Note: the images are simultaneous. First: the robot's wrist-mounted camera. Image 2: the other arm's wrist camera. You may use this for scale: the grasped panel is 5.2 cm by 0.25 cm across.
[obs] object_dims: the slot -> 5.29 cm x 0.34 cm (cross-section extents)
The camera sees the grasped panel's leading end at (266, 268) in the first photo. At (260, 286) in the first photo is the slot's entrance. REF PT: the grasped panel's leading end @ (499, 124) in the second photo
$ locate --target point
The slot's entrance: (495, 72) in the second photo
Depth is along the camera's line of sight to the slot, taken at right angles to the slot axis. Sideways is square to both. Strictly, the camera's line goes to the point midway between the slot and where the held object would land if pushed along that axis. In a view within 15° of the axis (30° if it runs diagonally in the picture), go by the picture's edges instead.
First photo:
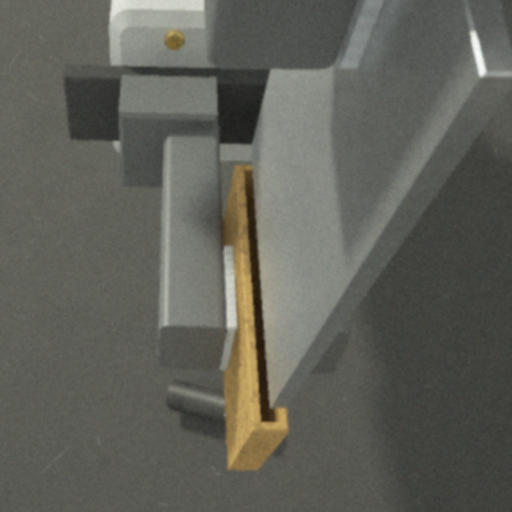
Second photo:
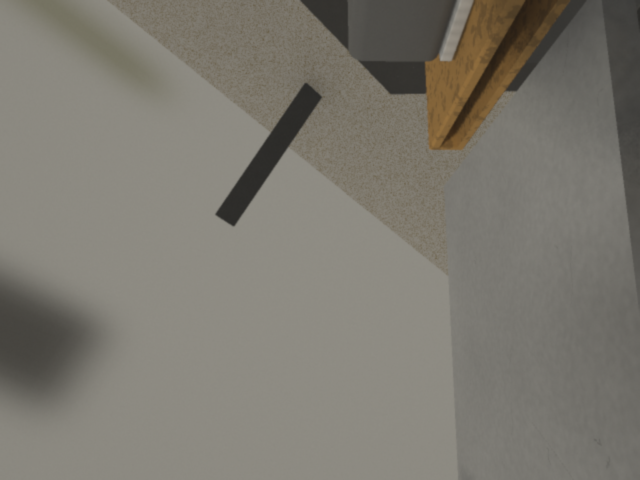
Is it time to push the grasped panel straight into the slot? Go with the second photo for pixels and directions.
Yes. It's lined up and straight, so push it straight in.
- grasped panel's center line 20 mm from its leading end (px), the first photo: (288, 210)
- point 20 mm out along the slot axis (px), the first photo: (279, 233)
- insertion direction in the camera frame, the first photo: [0.00, 0.40, 0.92]
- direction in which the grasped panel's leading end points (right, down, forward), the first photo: [0.00, 0.40, 0.92]
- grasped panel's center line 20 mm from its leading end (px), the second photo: (510, 279)
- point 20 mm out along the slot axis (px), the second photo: (506, 220)
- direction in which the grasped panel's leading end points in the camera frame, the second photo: [0.00, -0.98, 0.18]
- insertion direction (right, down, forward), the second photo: [0.00, -0.98, 0.18]
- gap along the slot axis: 7 mm
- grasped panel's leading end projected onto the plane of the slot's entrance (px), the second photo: (495, 72)
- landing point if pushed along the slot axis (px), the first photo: (260, 286)
